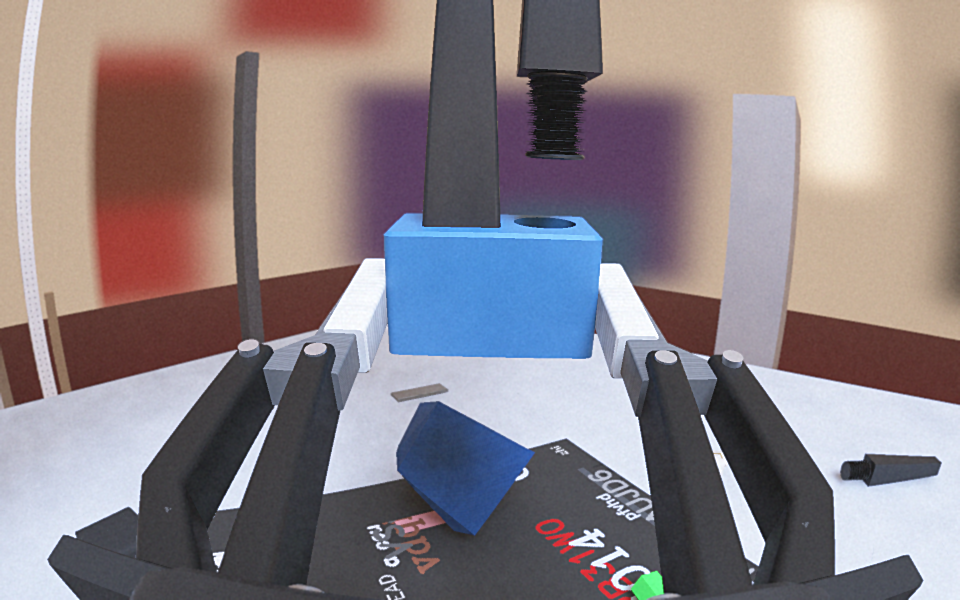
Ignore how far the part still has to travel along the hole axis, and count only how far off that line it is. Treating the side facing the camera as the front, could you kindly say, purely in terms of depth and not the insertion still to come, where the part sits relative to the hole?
In front of it
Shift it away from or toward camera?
Away
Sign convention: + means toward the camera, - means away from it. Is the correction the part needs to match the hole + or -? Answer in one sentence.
The correction is -.
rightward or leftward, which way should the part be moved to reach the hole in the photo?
leftward
